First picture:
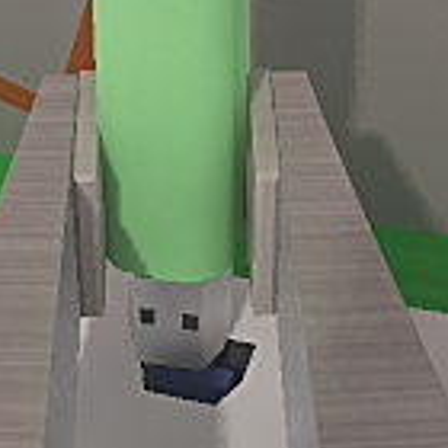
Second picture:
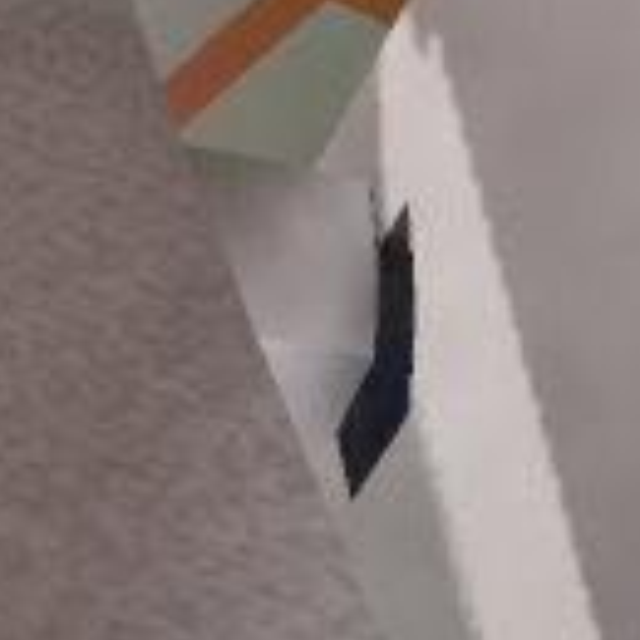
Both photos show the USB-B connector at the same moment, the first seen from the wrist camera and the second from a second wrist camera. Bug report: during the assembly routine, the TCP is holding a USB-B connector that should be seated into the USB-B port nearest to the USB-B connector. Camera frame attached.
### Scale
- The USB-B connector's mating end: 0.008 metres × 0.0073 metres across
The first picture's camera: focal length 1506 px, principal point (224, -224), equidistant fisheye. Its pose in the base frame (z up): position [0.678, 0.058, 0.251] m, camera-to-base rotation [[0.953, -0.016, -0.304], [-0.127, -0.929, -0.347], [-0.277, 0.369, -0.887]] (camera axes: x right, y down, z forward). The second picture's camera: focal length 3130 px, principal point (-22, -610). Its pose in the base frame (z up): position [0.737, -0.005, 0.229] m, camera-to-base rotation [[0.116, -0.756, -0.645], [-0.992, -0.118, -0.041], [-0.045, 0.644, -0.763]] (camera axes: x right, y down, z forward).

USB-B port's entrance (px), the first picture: (193, 365)
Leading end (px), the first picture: (178, 338)
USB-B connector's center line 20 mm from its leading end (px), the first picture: (175, 155)
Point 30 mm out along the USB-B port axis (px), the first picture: (191, 73)
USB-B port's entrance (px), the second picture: (374, 358)
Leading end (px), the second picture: (348, 326)
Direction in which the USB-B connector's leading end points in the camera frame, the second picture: [0.97, 0.22, 0.13]
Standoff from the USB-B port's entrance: 0 mm
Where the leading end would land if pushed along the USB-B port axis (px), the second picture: (351, 327)
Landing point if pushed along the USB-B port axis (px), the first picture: (178, 340)

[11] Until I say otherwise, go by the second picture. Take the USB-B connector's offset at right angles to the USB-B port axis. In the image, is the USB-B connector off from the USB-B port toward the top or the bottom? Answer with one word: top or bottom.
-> top

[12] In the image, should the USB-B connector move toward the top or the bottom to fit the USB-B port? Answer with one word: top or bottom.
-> bottom

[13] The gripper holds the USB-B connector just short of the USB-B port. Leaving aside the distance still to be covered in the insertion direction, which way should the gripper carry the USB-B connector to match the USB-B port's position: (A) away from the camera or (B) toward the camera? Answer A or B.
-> B

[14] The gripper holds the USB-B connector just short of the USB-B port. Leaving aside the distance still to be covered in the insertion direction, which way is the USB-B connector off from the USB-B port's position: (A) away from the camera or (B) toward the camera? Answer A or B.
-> A

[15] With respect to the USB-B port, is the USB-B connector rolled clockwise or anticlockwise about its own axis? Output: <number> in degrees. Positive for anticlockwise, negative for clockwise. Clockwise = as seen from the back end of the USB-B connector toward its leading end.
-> +6
